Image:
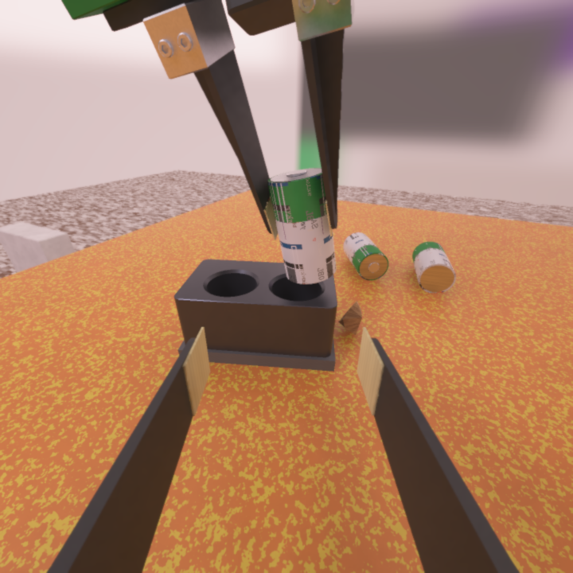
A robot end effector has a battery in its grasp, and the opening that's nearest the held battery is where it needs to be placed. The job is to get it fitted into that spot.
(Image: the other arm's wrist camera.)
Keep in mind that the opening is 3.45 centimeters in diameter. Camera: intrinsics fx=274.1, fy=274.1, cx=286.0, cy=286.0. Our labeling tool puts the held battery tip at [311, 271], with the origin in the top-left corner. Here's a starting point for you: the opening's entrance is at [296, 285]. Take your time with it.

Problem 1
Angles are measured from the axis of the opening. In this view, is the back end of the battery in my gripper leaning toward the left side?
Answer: Yes

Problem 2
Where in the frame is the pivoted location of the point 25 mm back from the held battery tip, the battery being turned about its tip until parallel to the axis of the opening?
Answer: [313, 235]

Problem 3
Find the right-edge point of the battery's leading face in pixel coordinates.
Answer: [336, 268]

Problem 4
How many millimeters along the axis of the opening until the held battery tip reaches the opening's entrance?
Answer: 10.7 mm

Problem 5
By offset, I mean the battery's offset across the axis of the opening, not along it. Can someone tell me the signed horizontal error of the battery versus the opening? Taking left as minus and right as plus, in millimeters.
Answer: +9.1 mm

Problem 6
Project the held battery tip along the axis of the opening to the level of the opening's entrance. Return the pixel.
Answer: [310, 285]

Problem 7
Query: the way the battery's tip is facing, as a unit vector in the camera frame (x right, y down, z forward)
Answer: [0.17, 0.84, 0.51]
